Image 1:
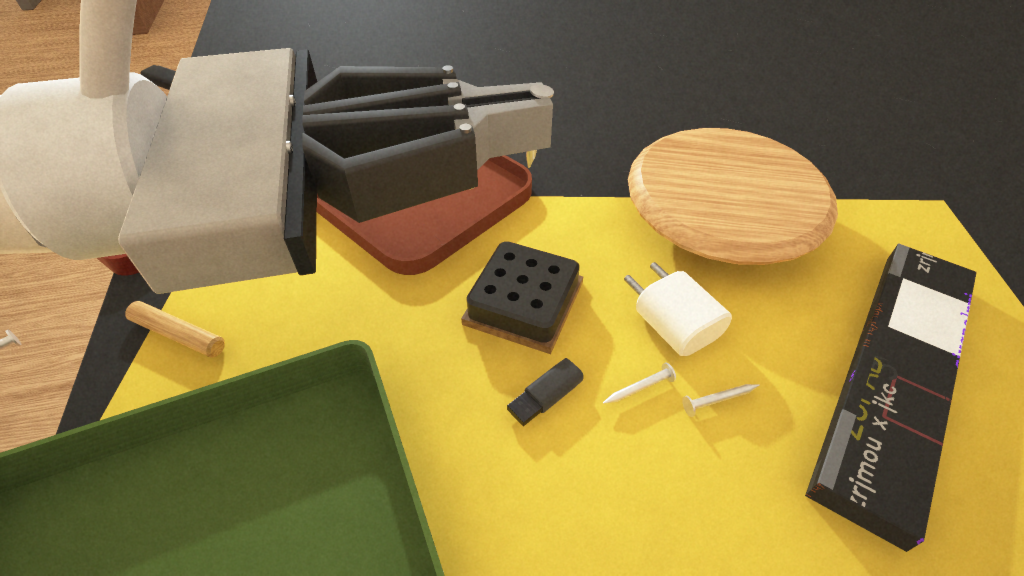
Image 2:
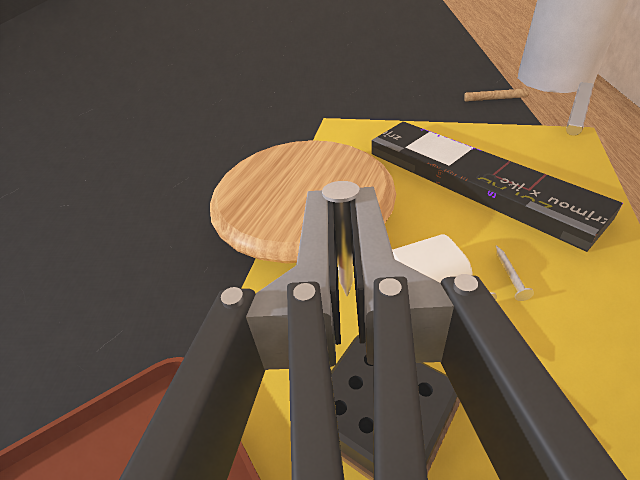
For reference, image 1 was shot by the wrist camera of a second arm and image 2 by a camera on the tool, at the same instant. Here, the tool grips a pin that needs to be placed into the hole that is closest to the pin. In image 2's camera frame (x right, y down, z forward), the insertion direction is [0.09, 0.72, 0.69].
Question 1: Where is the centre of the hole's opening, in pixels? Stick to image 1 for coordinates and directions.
(531, 263)

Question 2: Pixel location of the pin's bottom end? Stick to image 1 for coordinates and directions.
(528, 167)

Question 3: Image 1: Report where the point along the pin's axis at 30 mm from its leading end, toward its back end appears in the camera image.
(538, 110)

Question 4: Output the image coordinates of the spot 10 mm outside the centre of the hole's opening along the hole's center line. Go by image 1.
(531, 250)

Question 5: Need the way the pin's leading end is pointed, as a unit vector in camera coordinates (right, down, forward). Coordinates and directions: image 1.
[-0.13, 0.68, 0.72]

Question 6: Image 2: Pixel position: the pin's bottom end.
(347, 295)

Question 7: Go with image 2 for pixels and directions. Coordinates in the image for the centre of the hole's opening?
(355, 382)

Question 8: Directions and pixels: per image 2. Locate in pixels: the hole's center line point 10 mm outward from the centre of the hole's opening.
(355, 371)

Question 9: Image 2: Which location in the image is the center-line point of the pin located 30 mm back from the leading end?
(342, 218)

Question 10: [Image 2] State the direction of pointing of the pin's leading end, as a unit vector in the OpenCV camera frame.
[0.08, 0.81, 0.58]

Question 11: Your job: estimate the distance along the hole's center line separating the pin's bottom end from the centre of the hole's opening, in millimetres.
64.1 mm

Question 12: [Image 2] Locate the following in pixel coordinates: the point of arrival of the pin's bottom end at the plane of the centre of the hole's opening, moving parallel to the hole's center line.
(353, 387)

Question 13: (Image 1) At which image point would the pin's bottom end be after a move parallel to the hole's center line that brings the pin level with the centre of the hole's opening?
(526, 262)

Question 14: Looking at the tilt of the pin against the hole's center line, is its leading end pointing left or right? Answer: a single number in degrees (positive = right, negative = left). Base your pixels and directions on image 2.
0.0

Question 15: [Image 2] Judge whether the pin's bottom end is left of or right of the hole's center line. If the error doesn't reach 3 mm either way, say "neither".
neither

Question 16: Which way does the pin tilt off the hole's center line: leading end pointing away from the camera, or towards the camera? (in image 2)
towards

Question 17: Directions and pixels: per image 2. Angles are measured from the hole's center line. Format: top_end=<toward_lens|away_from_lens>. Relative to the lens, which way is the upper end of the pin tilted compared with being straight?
top_end=away_from_lens

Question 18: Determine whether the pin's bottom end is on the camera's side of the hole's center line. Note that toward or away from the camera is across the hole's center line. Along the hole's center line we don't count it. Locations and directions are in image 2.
yes

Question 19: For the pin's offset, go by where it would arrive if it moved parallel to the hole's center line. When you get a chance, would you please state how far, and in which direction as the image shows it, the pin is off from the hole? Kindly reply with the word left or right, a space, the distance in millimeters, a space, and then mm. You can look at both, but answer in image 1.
left 2.6 mm
